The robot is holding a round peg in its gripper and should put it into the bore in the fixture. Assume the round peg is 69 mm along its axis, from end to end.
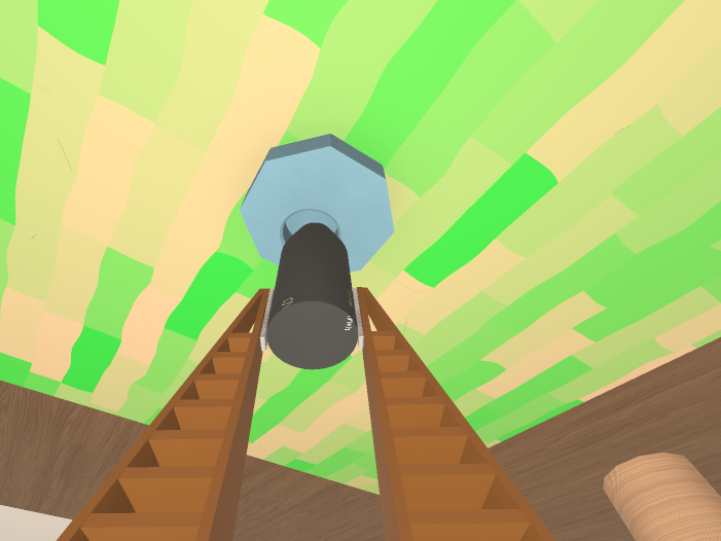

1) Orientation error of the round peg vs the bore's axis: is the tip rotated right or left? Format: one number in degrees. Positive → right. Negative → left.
-1
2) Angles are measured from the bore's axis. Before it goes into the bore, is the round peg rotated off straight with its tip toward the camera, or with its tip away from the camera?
It's rotated with its tip away from the camera.
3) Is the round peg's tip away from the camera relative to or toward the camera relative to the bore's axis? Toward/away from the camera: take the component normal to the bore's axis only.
Toward
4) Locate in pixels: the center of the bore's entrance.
(310, 235)
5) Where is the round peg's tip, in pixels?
(314, 239)
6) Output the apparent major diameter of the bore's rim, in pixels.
56 px
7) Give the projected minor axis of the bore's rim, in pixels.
46 px
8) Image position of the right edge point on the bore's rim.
(338, 238)
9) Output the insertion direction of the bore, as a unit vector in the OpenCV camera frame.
[0.03, -0.61, 0.79]
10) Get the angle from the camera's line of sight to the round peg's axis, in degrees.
28°
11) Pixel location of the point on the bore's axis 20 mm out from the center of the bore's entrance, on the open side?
(308, 257)
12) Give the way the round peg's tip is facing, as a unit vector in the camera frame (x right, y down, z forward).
[0.00, -0.50, 0.86]
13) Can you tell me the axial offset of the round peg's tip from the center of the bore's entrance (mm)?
24.5 mm
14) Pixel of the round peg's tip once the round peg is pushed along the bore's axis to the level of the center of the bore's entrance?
(317, 213)
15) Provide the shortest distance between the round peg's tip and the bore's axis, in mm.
15.2 mm
